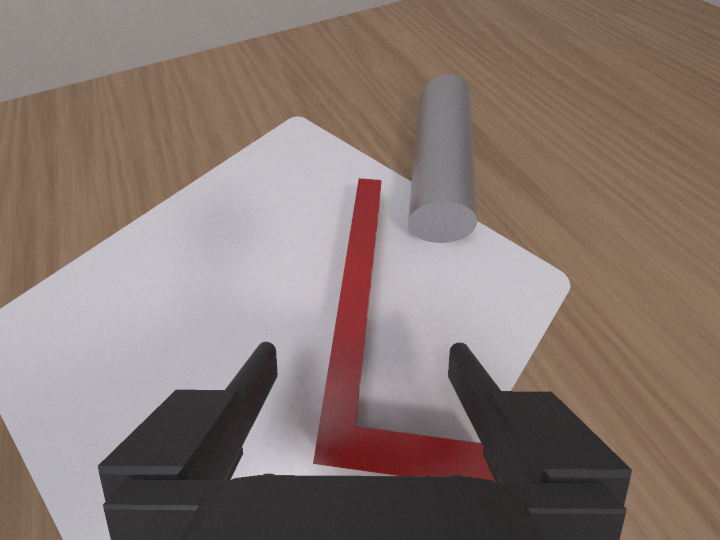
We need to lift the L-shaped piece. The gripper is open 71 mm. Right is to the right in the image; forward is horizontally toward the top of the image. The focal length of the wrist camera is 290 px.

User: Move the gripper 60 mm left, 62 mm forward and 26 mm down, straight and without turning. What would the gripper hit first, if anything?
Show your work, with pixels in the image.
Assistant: Path of the gripper's tip: [362, 361] to [262, 262]
Height above the table: 41 mm to 15 mm
After 51 mm, a finger hits the L-shaped piece at [366, 306].
Answer: The L-shaped piece
